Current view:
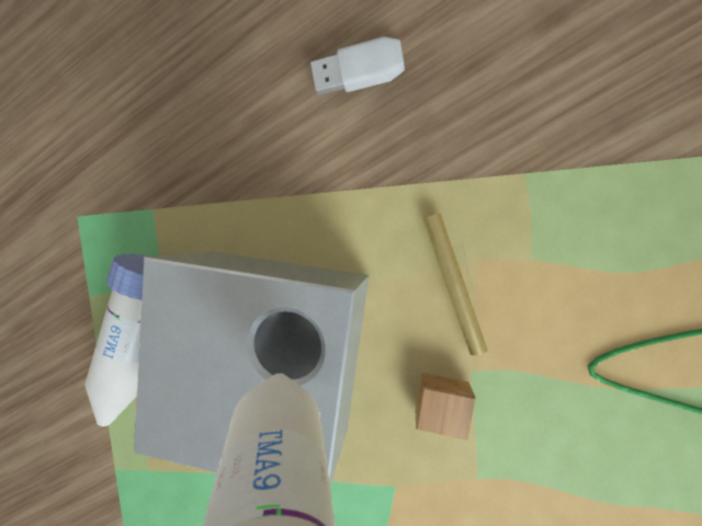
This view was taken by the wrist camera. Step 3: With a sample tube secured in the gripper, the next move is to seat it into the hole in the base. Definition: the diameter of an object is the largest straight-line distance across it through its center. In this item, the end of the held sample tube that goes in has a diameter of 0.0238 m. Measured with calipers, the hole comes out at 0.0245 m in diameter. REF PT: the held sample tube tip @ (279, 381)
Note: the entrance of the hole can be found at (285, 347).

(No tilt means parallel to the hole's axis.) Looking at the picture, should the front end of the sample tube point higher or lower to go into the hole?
lower
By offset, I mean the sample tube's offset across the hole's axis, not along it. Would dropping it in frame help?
No
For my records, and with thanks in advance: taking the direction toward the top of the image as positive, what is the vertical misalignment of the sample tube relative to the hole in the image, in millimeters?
-10.8 mm
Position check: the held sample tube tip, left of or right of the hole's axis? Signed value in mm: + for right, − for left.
-1.3
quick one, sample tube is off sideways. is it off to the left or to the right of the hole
to the left
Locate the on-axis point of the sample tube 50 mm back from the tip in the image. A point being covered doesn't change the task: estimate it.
(271, 513)
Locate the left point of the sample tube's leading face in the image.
(270, 382)
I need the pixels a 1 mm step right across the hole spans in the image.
2.8
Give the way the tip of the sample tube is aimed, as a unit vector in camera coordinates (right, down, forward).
[-0.18, -0.21, 0.96]
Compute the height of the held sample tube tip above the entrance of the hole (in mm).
3.1 mm
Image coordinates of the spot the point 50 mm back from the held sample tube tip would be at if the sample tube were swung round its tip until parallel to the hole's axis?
(184, 490)
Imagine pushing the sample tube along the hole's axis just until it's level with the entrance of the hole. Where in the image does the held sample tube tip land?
(282, 377)
